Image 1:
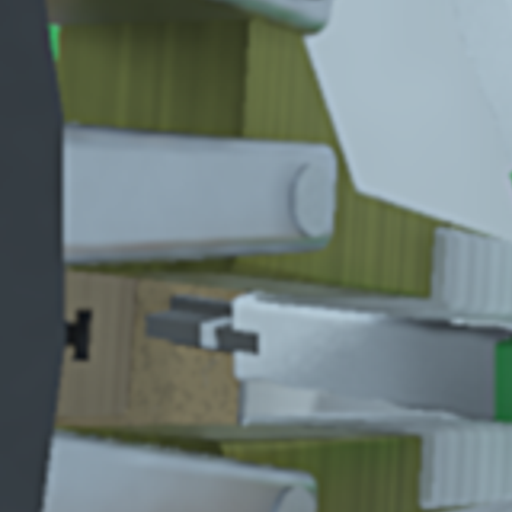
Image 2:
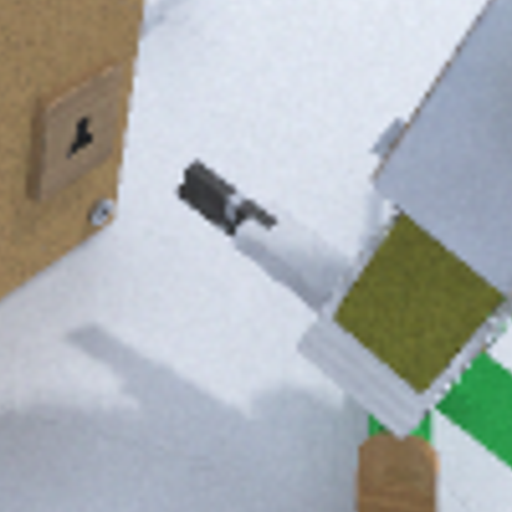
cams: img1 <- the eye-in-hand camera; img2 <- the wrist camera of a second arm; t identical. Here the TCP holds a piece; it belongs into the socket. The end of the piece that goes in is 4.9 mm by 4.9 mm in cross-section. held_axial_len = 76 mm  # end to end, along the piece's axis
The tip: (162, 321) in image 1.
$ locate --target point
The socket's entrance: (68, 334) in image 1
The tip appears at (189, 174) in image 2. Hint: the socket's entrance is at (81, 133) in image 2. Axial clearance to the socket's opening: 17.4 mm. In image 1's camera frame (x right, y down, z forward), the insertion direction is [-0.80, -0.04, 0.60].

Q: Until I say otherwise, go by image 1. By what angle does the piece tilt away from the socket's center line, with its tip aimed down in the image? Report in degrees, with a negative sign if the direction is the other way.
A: -4
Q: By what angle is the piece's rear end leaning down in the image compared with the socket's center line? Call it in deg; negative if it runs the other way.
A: 4
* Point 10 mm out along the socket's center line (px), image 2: (137, 164)
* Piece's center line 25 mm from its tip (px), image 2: (329, 281)
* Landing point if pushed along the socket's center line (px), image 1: (58, 315)
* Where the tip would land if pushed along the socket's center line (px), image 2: (90, 120)
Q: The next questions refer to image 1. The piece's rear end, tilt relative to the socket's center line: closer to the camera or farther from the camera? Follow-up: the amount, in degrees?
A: 7° farther
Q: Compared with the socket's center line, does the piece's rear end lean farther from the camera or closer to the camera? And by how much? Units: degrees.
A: 7° farther
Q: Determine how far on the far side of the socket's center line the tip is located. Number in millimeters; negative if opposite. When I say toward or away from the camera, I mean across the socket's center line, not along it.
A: -1.4
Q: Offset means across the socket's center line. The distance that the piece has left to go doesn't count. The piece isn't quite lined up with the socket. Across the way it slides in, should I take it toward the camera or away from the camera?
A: away
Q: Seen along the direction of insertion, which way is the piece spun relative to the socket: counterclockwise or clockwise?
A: It's spun counterclockwise.
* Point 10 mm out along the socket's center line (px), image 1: (127, 338)
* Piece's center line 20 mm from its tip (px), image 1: (318, 346)
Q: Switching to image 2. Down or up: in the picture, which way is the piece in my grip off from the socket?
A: up
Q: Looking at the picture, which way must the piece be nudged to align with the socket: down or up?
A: Down
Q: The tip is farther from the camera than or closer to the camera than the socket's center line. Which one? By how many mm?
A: 0.5 mm farther
